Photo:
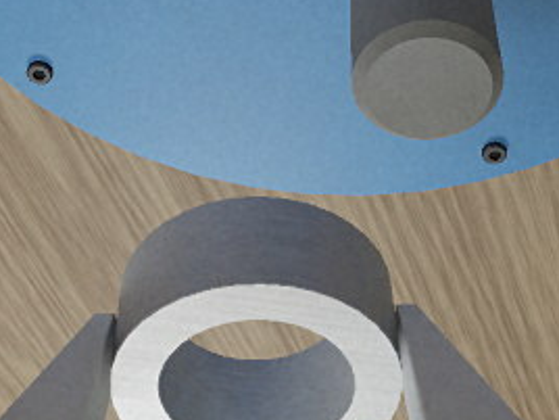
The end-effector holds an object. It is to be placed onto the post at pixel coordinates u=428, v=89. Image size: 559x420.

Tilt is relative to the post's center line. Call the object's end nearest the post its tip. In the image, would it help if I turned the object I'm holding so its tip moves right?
Yes

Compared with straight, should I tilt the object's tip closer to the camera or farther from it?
Closer to the camera.

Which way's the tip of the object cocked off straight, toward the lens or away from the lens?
Away

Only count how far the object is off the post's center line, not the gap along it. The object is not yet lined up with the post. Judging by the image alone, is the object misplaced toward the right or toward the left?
Toward the left

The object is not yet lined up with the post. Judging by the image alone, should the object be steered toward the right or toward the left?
Toward the right

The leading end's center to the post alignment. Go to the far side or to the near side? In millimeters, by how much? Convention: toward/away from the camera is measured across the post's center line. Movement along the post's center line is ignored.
Near side, 2 mm
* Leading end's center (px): (256, 297)
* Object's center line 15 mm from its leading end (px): (256, 380)
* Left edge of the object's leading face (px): (121, 302)
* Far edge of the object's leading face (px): (263, 387)
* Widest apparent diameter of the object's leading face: 270 px
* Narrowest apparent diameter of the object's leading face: 191 px
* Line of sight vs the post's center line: 38.6°
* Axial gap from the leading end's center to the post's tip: 43 mm
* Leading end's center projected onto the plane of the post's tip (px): (268, 102)
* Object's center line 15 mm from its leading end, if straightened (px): (250, 383)
